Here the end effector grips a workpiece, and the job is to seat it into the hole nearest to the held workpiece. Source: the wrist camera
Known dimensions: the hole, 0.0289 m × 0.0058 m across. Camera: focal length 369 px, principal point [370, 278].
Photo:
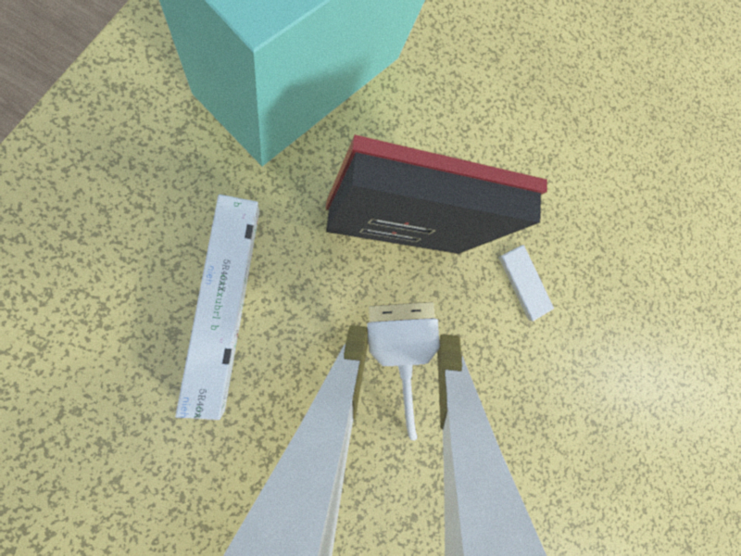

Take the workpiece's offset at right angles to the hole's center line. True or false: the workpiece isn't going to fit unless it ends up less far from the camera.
True
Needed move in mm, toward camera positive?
5 mm
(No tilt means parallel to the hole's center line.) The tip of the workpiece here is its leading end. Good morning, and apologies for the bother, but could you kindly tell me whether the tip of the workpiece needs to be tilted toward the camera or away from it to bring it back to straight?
Away
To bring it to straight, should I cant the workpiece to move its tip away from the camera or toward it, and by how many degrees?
Tip away from the camera, 4°
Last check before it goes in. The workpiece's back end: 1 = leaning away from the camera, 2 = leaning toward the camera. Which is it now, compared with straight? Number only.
1
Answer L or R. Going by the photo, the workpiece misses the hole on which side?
R
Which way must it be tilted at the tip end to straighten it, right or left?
right
